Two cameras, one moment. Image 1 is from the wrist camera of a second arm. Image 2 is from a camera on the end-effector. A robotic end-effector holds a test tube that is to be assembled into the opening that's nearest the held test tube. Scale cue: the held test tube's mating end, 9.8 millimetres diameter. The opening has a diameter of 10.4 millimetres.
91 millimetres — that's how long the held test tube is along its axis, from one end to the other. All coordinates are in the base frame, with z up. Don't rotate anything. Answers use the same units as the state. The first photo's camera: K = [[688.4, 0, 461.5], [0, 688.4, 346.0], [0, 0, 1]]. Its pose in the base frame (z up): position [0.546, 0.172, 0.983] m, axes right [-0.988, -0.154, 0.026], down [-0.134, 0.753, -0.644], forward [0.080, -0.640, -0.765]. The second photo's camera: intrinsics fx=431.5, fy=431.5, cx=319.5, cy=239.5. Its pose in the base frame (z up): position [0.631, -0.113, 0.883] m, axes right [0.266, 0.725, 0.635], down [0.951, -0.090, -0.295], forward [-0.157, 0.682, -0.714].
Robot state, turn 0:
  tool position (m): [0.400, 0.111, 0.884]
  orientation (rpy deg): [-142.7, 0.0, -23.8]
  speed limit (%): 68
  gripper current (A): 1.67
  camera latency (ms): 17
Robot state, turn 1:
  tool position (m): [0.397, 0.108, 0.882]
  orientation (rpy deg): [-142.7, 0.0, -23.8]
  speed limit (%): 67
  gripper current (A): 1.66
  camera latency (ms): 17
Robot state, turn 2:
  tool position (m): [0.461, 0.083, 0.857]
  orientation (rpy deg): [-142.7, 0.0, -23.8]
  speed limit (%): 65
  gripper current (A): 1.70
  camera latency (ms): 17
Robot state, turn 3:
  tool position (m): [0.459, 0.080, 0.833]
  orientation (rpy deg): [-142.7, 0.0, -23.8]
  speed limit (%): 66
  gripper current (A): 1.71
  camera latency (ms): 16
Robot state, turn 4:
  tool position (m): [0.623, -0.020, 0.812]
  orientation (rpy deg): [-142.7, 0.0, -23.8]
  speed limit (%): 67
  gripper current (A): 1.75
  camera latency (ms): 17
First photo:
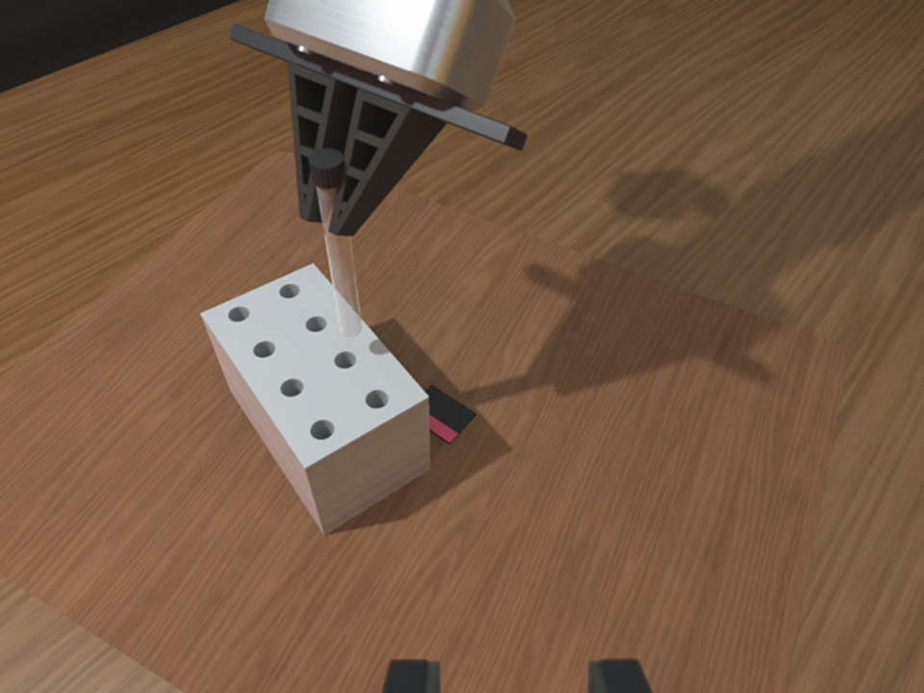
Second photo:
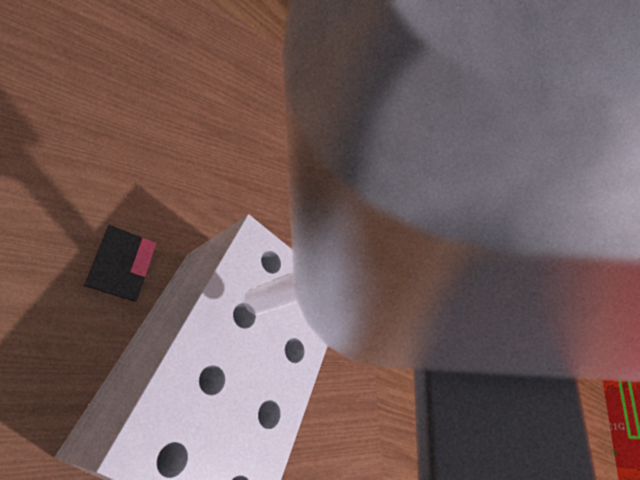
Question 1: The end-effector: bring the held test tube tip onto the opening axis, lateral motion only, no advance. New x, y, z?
[0.626, -0.015, 0.812]
